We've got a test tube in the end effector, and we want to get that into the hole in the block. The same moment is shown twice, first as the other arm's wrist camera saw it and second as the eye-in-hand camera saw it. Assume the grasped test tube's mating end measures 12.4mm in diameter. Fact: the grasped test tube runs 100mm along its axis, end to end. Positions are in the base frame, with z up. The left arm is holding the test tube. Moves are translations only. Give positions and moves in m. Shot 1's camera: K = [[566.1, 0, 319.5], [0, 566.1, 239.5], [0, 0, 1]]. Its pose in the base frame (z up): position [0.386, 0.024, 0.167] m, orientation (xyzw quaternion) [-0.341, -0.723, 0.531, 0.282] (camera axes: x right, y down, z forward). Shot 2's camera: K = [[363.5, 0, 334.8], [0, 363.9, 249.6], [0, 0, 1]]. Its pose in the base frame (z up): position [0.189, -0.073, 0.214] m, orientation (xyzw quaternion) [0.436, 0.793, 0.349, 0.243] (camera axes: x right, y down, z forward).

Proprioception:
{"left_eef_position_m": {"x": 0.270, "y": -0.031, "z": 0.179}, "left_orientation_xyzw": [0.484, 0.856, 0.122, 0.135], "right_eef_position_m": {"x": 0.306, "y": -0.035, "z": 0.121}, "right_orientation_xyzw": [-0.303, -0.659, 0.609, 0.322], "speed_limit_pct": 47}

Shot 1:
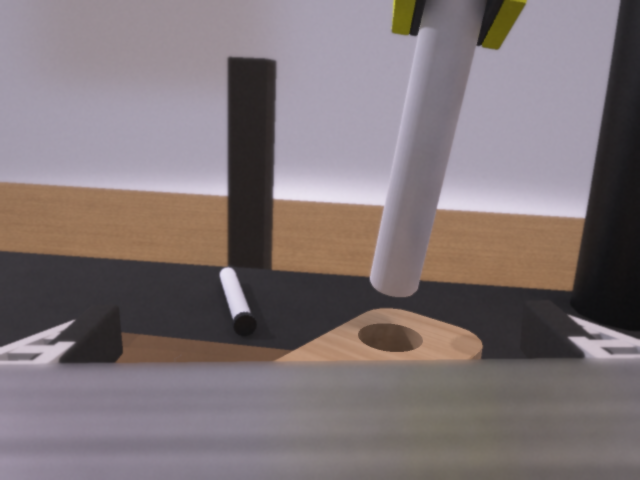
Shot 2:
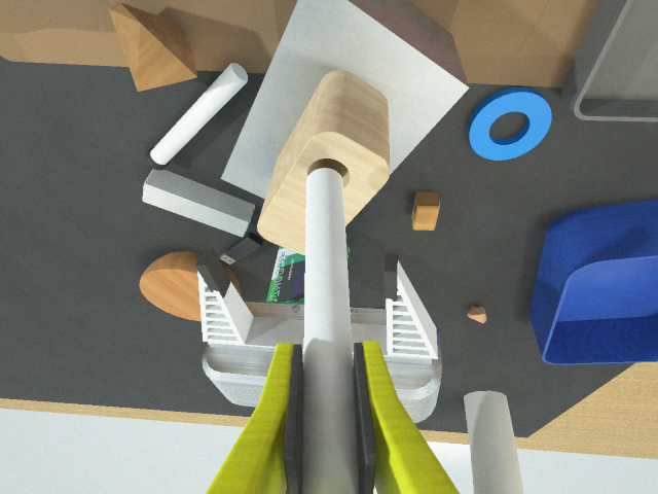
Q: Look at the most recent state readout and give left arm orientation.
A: [0.484, 0.856, 0.122, 0.135]

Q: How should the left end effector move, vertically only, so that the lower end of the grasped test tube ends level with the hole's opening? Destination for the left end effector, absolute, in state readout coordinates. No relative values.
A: {"x": 0.270, "y": -0.031, "z": 0.168}

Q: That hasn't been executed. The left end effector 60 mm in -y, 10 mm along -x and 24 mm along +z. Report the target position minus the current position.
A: {"x": -0.010, "y": -0.060, "z": 0.024}
